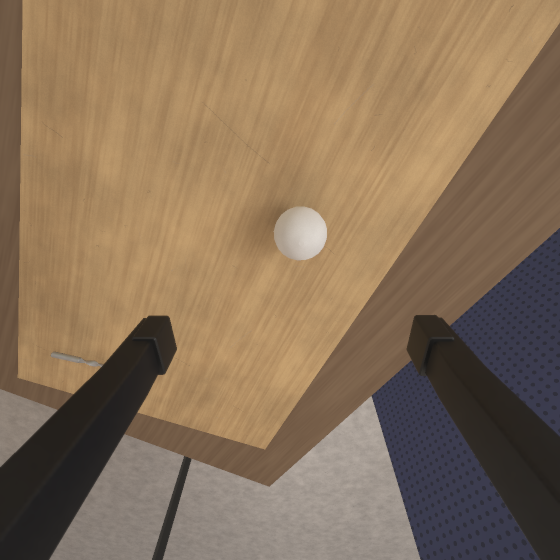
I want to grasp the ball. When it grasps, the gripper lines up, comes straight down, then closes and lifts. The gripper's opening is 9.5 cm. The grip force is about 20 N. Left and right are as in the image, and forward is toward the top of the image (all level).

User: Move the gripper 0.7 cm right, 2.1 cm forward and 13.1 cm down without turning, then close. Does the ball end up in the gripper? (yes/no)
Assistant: no
